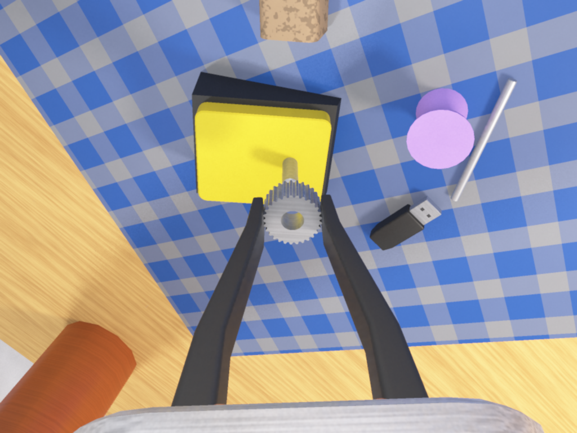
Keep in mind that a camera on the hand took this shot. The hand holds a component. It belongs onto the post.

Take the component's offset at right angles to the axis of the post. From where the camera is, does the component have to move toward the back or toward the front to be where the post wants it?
back
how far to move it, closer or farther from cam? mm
farther, 8.2 mm
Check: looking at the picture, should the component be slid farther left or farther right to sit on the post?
Farther left
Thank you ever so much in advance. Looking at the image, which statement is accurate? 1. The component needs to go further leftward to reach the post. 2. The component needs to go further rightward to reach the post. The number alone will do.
1
